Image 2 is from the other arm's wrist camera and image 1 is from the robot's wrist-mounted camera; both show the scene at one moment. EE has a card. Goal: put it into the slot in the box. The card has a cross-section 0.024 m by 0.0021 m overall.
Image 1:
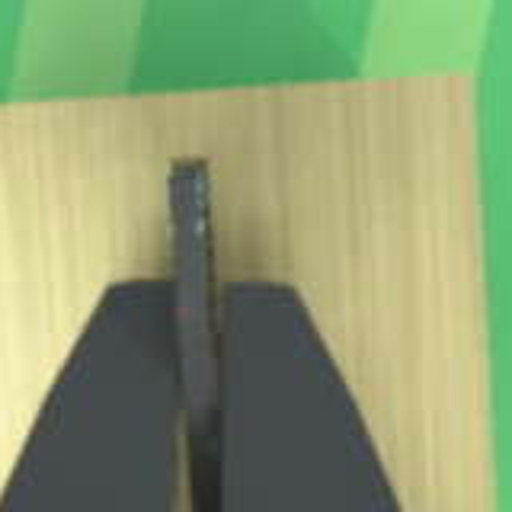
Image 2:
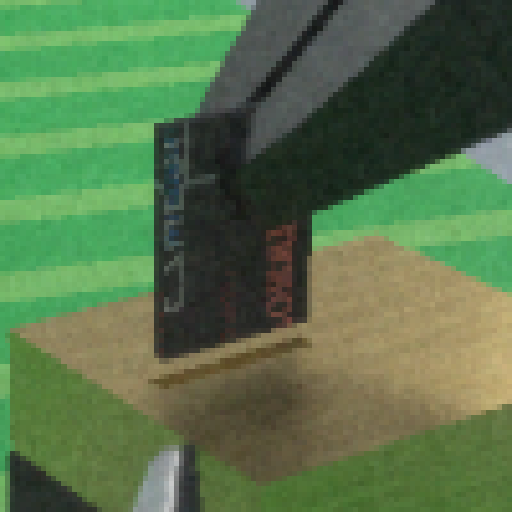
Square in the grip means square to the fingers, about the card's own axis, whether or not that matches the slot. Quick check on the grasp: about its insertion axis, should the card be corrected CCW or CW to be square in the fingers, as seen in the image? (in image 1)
CW
